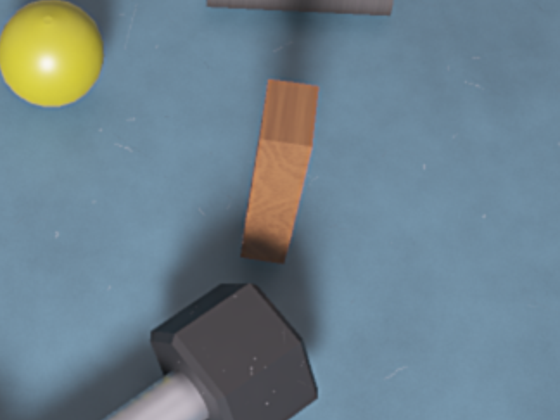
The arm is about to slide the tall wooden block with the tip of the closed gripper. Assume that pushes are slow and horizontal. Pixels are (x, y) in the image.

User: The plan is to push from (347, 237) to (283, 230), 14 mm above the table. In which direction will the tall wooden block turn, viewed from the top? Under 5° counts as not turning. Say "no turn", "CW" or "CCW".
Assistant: CW
